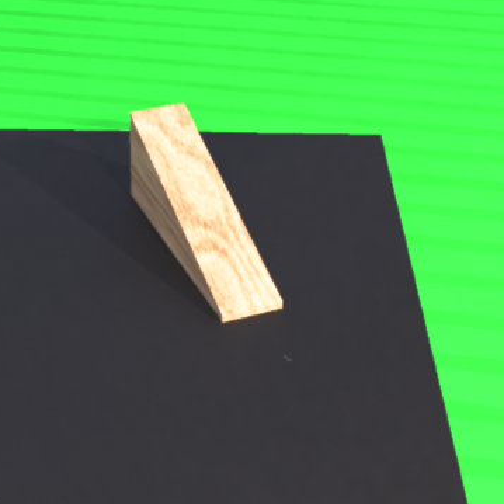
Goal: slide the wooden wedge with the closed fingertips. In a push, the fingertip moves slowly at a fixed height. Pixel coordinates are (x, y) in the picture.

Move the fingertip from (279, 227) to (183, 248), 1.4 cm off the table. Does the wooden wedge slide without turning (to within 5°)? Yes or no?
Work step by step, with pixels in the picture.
In the picture, it goes mostly left.
The center of mass is at (187, 201).
The push's line passes below the center of mass.
Pushing left, below the center of mass, turns it clockwise.
Answer: No
